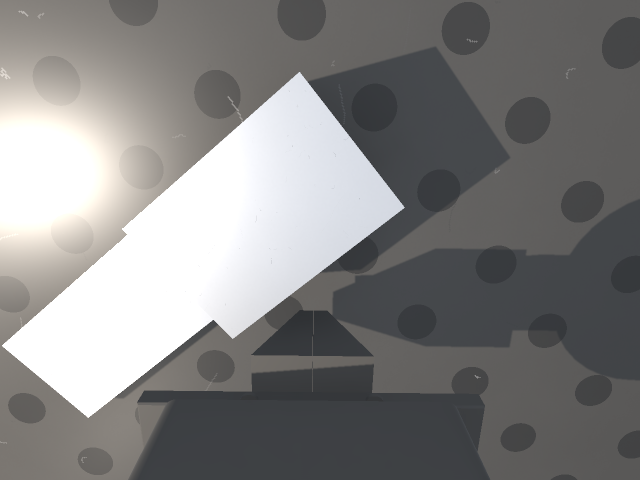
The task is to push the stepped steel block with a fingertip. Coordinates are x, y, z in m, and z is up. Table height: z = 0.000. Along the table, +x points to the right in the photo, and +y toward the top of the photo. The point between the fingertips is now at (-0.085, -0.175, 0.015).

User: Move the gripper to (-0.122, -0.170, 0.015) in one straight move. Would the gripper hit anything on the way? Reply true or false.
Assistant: true
